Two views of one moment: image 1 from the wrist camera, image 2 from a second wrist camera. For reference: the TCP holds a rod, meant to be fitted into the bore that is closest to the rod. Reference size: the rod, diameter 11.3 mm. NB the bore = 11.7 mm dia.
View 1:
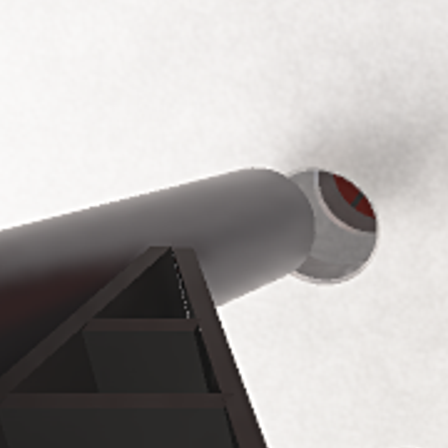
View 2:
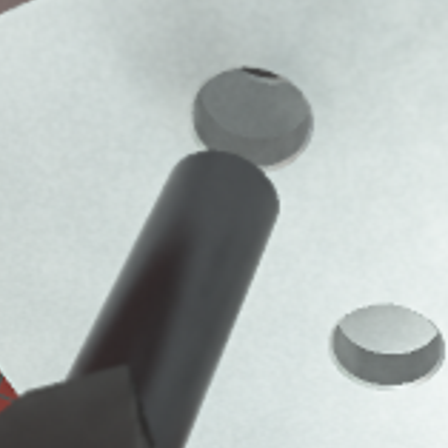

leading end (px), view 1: [258, 224]
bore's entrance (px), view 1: [319, 226]
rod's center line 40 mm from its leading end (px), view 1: [51, 297]
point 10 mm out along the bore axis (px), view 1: [286, 255]
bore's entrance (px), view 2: [249, 121]
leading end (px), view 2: [222, 198]
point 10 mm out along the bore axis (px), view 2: [236, 179]
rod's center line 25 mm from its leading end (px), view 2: [140, 377]
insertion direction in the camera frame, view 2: [0.19, -0.59, 0.78]
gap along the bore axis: 8.1 mm
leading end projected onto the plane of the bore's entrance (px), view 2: [233, 151]
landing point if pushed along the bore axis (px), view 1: [286, 203]
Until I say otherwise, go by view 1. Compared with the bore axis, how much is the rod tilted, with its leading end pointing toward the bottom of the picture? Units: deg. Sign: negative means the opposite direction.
+8.4
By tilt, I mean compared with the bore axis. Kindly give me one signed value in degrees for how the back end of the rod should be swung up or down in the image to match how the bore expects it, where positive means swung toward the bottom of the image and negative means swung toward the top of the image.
+8.4°
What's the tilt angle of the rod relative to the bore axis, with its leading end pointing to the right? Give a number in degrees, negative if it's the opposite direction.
+0.4
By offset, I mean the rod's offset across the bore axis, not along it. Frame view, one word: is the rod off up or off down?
up
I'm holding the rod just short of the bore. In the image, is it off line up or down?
up
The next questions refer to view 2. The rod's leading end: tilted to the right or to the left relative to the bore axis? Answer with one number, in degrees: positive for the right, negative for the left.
+7.4
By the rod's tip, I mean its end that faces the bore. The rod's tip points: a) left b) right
b
